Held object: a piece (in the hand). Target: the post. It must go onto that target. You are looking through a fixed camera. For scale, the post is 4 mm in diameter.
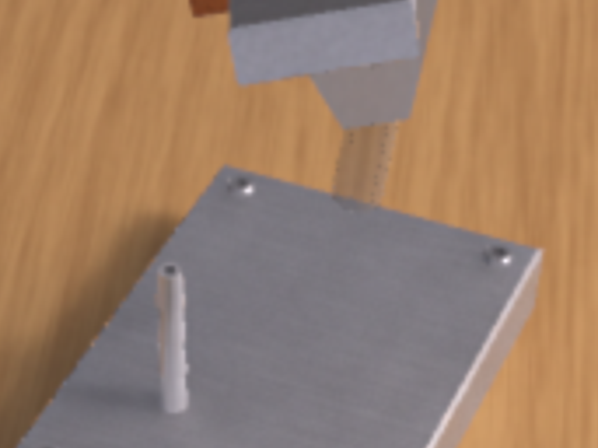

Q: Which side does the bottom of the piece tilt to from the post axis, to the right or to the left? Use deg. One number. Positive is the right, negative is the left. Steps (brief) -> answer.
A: Bottom at [356, 198]
10 mm back along its center line: [368, 135]
If it were straight, that would be at [359, 134]
The difference has a component of 9.0 px to the right
At about 7.5 px/mm, that's 9.0 / 7.5 = 1.2 mm
Its tail end leans asin(1.2 / 10) = 7° that way, so its bottom points to the left
Answer: -7

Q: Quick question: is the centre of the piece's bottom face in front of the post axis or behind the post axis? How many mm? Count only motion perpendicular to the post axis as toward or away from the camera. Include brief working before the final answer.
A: Bottom at [356, 198], post at [169, 270]
Gap along the axis ≈ 1.0 mm
Pushed straight on, it lands at [355, 204]
Its miss has a component of 67.9 px away from the viewer
Scale that way ≈ 4.65 px/mm
Offset = 67.9 / 4.65 = 14.6 mm
Answer: Behind, 14.6 mm
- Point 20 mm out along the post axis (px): [166, 140]
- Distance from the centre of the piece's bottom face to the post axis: 29.0 mm
